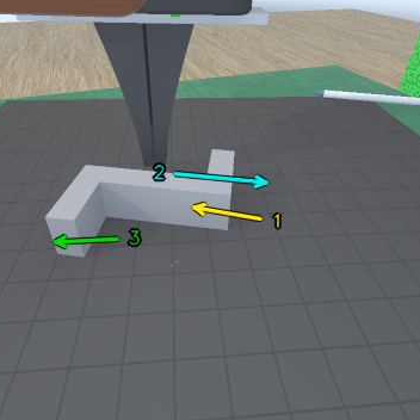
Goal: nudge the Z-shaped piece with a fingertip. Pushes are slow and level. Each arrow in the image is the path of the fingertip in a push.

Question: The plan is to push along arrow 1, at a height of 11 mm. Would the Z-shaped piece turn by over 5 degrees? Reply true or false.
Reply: false
